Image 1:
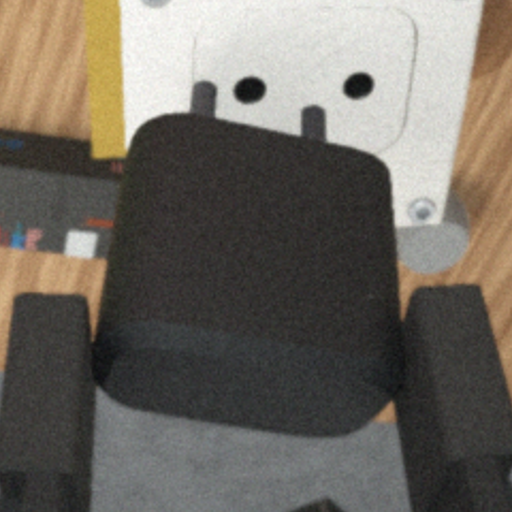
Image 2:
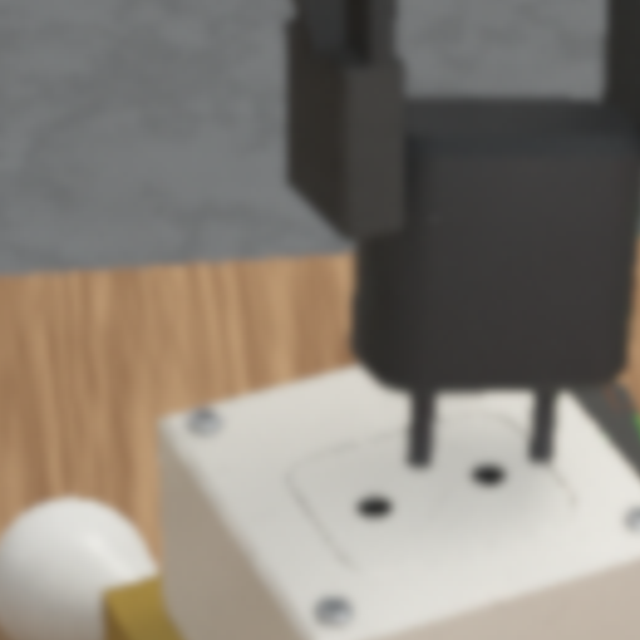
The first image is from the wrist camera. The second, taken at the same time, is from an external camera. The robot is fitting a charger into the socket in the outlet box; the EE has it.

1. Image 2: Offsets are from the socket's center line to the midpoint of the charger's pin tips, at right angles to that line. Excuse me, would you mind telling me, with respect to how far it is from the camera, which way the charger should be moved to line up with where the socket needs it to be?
Nearer the camera

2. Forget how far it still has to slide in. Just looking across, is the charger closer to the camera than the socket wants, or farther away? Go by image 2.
farther away

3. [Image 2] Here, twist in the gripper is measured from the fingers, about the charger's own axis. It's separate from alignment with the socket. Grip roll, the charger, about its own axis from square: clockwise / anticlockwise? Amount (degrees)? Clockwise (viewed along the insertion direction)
clockwise, 12.7 degrees

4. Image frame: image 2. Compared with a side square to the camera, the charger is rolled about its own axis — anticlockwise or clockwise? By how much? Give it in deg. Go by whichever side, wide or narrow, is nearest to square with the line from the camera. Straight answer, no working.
anticlockwise, 15.9 degrees

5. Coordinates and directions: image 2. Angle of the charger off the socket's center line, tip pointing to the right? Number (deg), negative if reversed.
-1.9

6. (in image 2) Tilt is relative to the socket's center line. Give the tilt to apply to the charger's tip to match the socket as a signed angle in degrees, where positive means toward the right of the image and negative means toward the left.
+1.9°

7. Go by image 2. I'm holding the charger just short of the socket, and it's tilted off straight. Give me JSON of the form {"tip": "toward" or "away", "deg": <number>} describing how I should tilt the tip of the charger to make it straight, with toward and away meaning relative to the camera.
{"tip": "away", "deg": 15.1}

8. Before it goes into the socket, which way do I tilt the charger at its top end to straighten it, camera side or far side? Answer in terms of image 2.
Camera side

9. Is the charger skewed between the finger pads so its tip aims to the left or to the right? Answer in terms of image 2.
left

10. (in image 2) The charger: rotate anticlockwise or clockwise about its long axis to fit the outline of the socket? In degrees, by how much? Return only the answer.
anticlockwise, 13.1 degrees

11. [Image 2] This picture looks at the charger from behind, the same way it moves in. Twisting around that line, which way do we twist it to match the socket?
Counterclockwise.

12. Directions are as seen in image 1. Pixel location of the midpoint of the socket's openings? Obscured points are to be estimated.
(304, 88)

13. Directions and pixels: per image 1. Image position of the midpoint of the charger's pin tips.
(259, 99)

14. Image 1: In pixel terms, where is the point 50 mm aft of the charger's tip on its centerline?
(247, 365)

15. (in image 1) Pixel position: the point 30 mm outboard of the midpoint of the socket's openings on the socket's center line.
(340, 199)

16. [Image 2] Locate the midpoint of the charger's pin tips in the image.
(480, 463)

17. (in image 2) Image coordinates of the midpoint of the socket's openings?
(432, 491)

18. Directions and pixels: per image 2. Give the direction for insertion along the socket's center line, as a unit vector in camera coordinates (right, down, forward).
[-0.07, 0.80, 0.60]

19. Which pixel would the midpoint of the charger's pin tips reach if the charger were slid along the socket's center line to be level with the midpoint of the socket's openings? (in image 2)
(479, 476)

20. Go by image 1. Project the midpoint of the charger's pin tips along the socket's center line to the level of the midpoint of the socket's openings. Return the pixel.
(257, 91)
